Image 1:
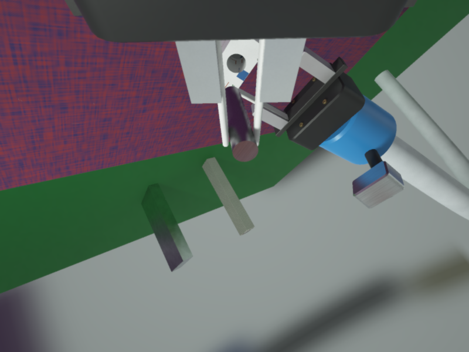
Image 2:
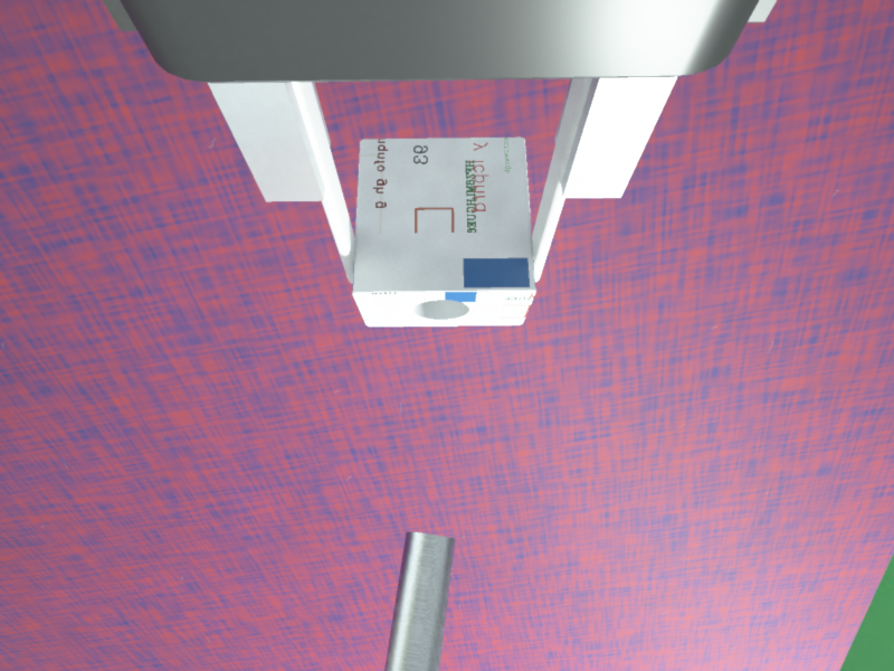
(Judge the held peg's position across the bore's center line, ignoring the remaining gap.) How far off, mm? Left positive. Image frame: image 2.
4 mm
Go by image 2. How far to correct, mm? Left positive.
-4 mm
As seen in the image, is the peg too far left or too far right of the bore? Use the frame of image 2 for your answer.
Too far left
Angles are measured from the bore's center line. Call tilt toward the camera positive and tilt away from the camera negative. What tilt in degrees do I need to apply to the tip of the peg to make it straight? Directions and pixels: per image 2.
+5°
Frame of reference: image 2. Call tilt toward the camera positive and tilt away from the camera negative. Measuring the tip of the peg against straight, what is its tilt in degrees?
-5°
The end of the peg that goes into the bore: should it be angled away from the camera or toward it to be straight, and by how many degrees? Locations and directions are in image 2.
Toward the camera, 5°
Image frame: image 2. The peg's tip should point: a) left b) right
a
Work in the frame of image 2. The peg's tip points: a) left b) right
b
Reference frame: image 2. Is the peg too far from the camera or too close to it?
Too far from the camera, by 4 mm.
